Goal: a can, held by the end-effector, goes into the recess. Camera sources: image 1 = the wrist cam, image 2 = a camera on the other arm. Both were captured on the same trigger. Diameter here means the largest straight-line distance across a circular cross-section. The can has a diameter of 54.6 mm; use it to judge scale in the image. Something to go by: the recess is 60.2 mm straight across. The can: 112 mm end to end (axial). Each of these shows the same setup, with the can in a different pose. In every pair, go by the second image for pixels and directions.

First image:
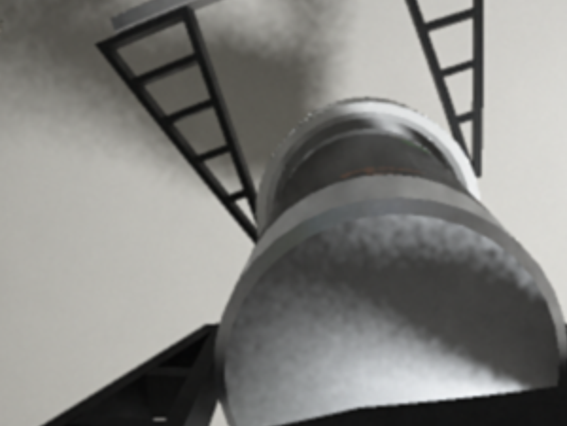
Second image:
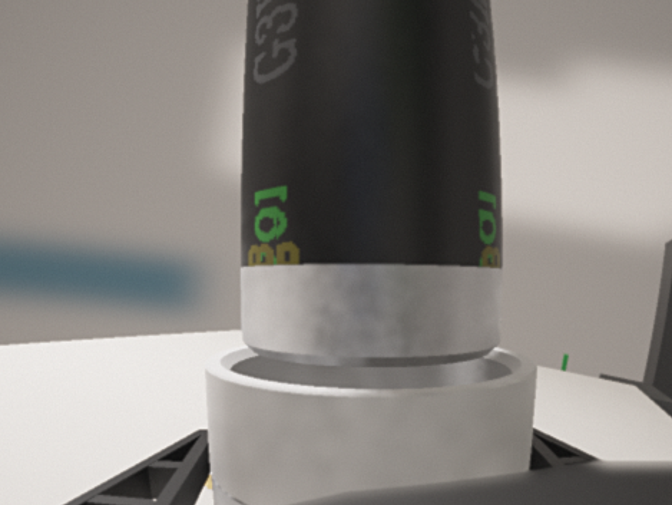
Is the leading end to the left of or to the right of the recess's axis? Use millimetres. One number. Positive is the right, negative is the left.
0.0
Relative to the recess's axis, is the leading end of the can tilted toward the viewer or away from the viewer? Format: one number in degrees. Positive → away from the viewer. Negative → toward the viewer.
0
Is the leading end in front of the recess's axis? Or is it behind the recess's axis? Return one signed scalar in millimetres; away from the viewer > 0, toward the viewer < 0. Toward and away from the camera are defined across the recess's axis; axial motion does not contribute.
0.0
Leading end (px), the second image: x=371, y=346
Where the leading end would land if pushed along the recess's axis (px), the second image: x=371, y=356

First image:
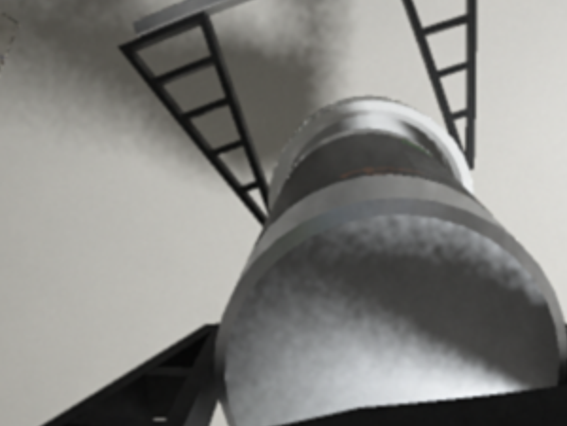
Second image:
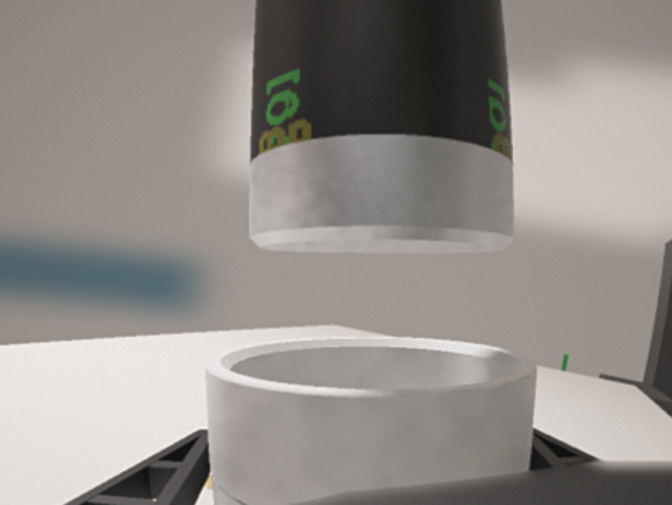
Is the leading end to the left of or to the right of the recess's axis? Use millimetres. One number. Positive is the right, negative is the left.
2.2
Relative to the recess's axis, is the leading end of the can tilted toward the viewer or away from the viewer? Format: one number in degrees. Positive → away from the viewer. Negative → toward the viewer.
0
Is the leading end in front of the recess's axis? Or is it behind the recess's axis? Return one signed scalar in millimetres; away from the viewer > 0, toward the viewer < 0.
-1.3
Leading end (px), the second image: x=381, y=247
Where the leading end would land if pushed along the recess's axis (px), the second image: x=381, y=357

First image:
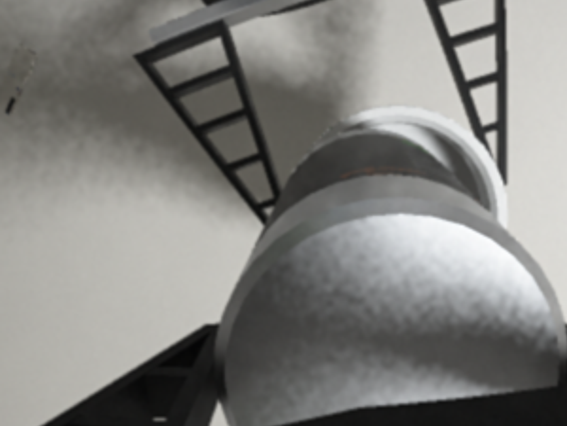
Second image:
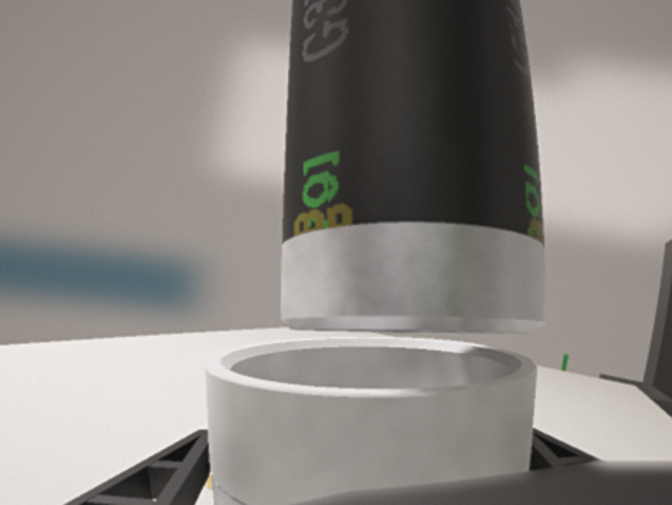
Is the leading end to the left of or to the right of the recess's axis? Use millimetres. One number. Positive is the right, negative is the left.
8.8
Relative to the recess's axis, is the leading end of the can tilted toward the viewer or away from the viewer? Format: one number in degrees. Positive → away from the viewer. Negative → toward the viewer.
-7
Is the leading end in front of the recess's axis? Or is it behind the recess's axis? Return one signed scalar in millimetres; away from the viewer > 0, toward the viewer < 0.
-2.5
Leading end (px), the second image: x=412, y=331
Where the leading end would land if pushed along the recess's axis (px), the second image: x=412, y=359
